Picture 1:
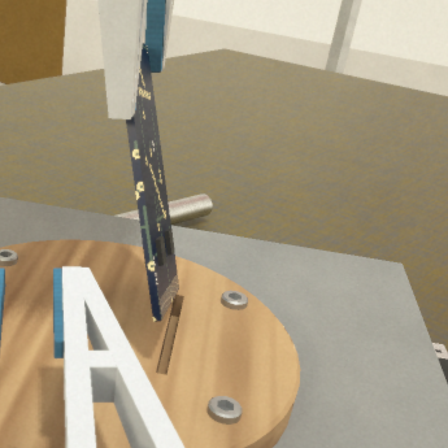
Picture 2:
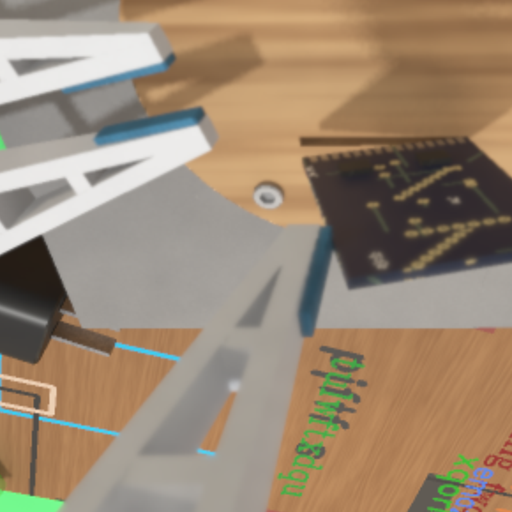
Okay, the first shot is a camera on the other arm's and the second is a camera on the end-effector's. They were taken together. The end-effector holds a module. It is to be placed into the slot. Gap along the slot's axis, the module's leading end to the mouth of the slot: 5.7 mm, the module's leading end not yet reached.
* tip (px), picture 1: (167, 304)
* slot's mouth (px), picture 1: (171, 330)
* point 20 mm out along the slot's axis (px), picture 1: (185, 248)
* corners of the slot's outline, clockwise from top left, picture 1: (174, 294), (184, 296), (166, 375), (155, 372)
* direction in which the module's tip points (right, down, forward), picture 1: [0.15, 0.98, 0.13]
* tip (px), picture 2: (386, 150)
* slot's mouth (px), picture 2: (382, 141)
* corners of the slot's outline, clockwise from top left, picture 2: (298, 136), (464, 136), (464, 145), (300, 146)
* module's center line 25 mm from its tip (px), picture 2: (415, 190)
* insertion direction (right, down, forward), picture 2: [0.00, -0.63, 0.77]
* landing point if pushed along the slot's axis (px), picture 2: (388, 133)
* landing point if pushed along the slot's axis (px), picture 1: (164, 326)
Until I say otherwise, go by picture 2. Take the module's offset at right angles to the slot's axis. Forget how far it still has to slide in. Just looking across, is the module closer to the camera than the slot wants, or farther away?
closer
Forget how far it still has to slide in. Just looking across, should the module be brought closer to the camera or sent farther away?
farther away
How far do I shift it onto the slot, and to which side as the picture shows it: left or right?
1 mm to the left
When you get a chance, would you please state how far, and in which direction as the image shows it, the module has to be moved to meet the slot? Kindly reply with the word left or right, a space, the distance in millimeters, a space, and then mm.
left 1 mm
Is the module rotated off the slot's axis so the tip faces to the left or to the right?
left
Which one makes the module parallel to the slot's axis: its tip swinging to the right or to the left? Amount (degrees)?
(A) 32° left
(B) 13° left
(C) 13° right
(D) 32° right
C
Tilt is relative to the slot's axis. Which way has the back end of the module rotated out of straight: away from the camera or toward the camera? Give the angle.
Toward the camera, 21°
